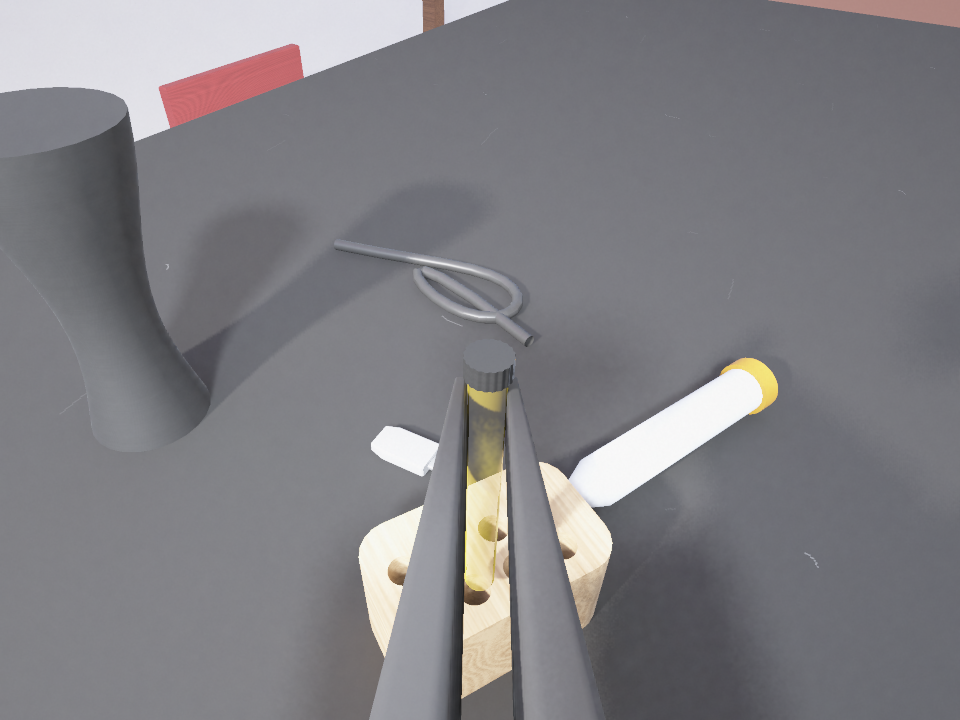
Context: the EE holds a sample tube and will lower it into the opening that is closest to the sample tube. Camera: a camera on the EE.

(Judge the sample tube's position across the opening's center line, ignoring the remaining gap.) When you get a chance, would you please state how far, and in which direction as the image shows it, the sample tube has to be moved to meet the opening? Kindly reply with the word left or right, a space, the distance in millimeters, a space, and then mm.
left 1.2 mm
